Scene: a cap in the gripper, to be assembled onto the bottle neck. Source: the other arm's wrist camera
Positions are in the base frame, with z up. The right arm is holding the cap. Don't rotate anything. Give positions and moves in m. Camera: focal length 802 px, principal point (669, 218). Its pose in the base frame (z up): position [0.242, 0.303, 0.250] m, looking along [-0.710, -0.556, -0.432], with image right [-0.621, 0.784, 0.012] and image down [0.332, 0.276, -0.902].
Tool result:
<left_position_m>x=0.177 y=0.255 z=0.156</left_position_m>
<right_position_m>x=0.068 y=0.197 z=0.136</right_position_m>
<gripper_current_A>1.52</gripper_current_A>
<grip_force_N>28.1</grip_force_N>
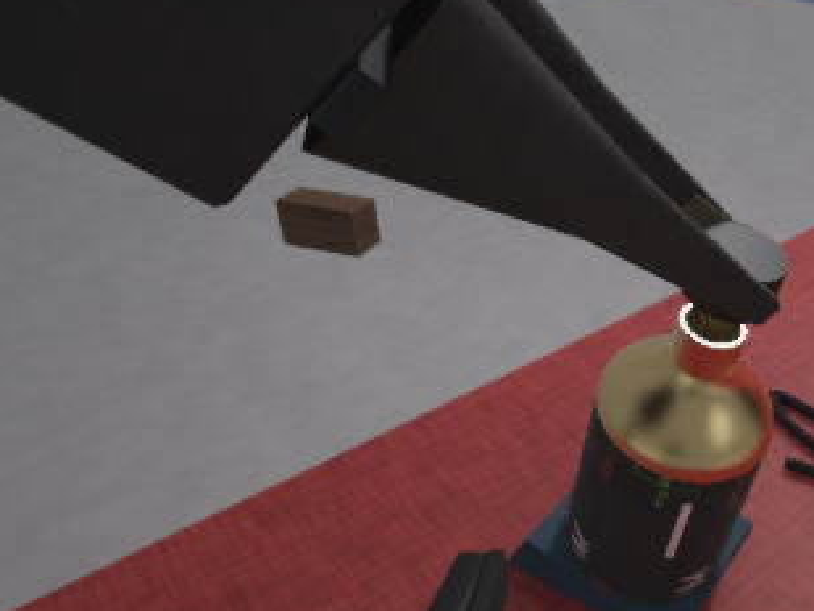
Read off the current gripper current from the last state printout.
1.52 A
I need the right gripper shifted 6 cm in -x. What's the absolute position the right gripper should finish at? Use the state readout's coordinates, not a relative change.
x=0.008 y=0.197 z=0.136
